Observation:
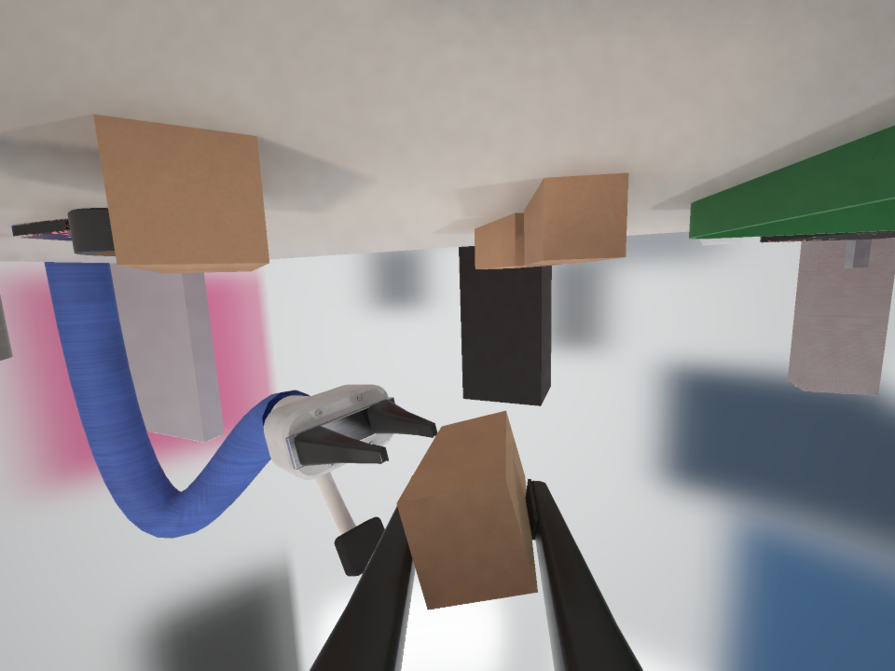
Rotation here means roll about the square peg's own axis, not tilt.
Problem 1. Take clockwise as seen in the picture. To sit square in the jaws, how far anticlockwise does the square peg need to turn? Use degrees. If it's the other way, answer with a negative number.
-18

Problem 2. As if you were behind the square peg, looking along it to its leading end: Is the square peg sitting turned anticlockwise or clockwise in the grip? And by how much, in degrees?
18 degrees anticlockwise
